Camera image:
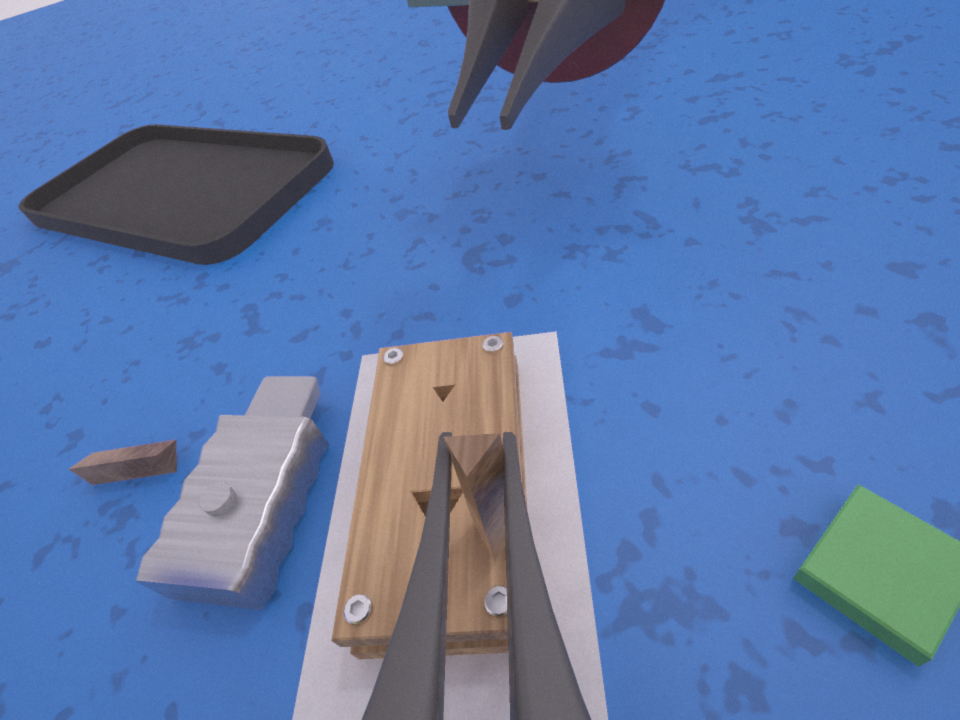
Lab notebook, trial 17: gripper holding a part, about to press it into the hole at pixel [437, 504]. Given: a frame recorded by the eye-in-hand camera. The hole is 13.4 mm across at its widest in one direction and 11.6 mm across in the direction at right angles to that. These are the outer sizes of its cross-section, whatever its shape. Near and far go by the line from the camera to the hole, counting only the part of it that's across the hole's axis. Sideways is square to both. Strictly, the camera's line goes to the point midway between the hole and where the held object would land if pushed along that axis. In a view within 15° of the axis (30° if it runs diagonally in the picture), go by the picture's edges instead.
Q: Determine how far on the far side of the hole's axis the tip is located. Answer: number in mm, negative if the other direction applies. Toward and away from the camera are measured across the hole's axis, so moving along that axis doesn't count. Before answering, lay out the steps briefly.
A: Tip at (496, 534), hole at (437, 504)
Gap along the axis ≈ 0.6 mm
Pushed straight in, it lands at (496, 535)
Its miss has a component of 54.8 px nearer to the camera
Scale that way ≈ 4.02 px/mm
Offset = 54.8 / 4.02 = 13.6 mm
=> -13.6

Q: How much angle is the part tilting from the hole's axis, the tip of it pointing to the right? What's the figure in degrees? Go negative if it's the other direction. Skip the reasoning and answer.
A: -3

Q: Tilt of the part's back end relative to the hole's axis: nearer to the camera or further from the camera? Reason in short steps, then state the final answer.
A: If it were straight, the part would be seen about 24° from end-on
It's seen about 31° from end-on
Its back end leans 31 - 24 = 7° further from the camera, so its tip points nearer to the camera
=> further

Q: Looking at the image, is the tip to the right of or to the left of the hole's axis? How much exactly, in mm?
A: right, 9.3 mm

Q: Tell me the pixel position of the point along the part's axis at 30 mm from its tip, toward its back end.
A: (470, 450)

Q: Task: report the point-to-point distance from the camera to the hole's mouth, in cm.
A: 13.2 cm

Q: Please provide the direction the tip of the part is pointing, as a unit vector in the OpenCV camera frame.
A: [0.18, 0.74, 0.65]
